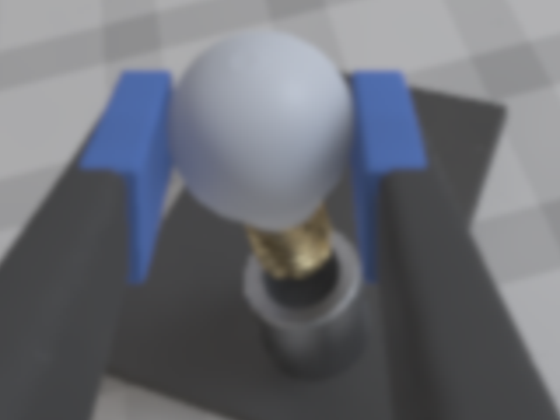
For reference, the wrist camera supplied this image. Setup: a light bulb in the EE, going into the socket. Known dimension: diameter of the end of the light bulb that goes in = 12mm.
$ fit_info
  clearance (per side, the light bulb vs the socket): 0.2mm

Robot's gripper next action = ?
It's lined up and straight, so guide it straight in.
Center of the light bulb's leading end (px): (293,243)
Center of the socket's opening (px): (300,272)
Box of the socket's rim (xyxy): [260, 236, 341, 309]
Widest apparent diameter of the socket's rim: 82 px
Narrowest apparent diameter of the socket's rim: 71 px
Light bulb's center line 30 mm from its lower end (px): (256,108)
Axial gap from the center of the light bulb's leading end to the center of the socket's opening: 7.5 mm
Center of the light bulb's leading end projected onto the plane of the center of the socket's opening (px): (301,272)
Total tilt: 0°
